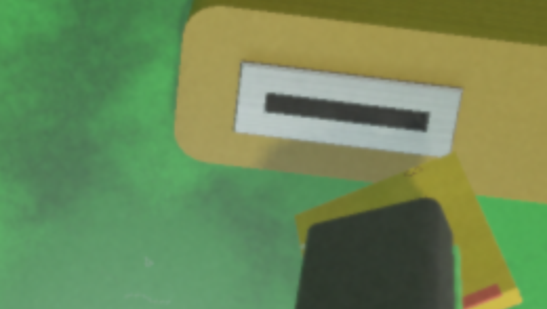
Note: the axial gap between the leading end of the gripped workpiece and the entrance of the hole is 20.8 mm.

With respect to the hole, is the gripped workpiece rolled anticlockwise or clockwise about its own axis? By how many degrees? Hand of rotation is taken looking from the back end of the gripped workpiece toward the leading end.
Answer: Anticlockwise, 28°
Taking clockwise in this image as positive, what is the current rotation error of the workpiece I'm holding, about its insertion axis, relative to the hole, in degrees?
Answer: -28°
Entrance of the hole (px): (346, 112)
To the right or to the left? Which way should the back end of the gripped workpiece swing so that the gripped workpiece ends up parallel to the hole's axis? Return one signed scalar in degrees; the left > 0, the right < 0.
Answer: 9
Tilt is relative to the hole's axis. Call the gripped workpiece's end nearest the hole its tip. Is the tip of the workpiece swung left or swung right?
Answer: It's swung left.
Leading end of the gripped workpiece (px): (376, 188)
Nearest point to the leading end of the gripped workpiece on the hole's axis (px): (345, 190)
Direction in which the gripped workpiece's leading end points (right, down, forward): [-0.13, -0.32, 0.94]
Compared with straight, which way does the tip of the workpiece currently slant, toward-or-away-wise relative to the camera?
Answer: Away from the camera
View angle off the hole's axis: 31°
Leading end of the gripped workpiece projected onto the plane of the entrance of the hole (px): (374, 110)
